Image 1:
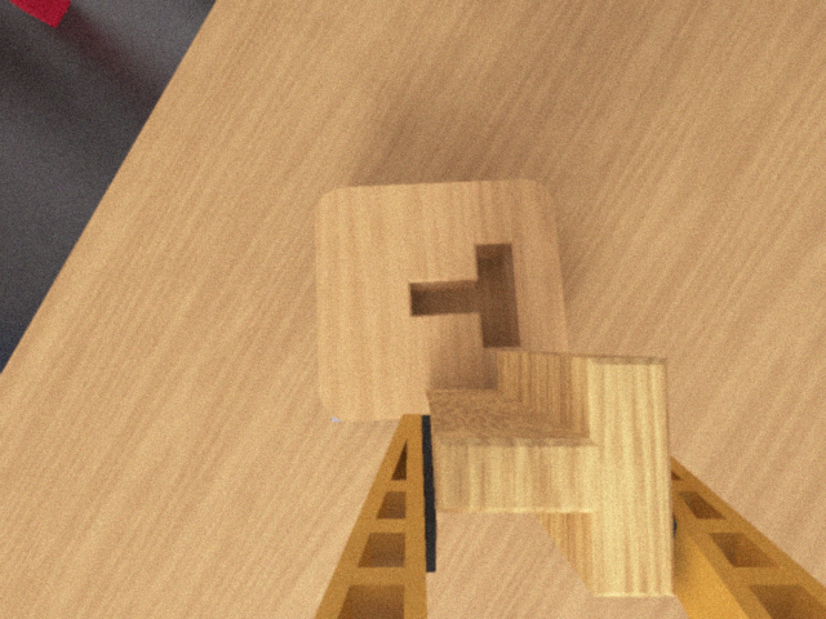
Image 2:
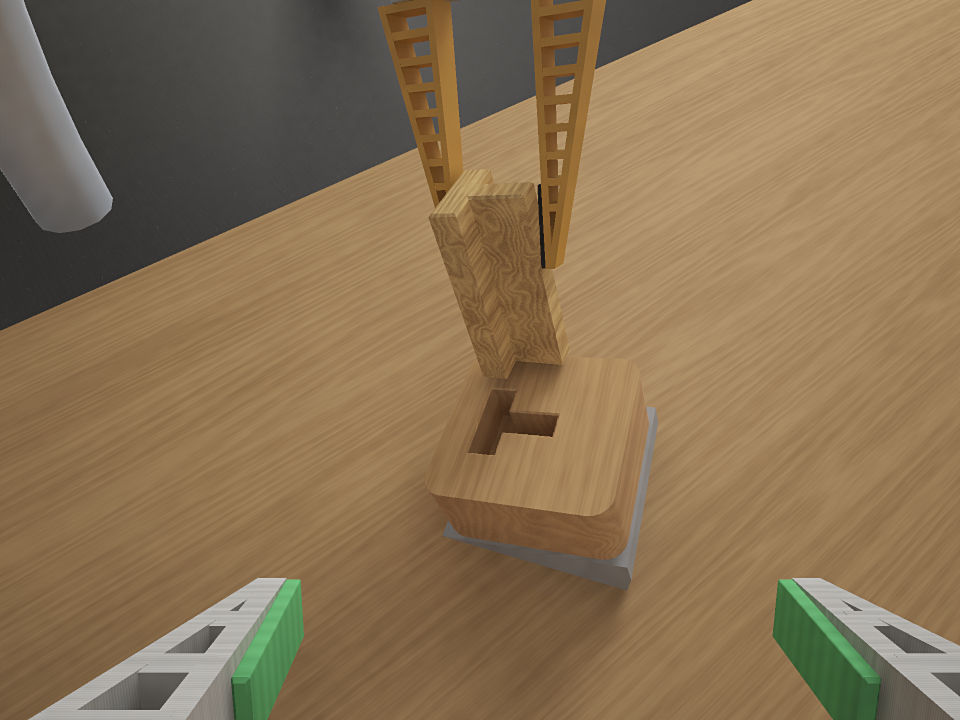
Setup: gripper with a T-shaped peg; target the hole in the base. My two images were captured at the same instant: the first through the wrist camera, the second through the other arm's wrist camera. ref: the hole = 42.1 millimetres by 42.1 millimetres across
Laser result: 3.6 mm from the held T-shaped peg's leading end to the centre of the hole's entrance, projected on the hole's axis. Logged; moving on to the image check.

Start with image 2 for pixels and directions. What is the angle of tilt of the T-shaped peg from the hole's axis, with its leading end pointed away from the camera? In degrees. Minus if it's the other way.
-4

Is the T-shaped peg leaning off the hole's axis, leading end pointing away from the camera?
no

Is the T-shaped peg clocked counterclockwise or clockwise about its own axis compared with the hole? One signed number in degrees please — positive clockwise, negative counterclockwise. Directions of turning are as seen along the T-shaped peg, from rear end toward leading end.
3

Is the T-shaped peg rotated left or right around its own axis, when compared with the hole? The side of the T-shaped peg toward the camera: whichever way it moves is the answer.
left

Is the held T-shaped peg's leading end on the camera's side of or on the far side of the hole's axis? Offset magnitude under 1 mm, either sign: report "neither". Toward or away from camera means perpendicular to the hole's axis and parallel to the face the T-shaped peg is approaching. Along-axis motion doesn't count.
far side

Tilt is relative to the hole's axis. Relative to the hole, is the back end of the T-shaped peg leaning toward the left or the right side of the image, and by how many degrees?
Toward the right side, 3 degrees

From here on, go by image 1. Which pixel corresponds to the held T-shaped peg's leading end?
(479, 406)

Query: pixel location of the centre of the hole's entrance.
(463, 295)

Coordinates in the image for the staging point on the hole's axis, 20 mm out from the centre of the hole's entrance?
(469, 285)

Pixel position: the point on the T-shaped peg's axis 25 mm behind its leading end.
(489, 415)

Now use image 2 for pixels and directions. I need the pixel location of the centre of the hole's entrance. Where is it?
(516, 422)

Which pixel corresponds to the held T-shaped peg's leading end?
(531, 355)

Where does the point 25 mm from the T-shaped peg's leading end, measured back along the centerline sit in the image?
(521, 321)

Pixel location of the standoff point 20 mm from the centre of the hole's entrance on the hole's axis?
(506, 398)

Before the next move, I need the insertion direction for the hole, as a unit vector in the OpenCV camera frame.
[0.29, 0.66, 0.69]

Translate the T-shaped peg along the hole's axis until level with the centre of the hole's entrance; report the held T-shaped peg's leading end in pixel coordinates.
(532, 359)

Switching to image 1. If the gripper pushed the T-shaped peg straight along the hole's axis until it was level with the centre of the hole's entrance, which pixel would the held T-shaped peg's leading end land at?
(478, 406)
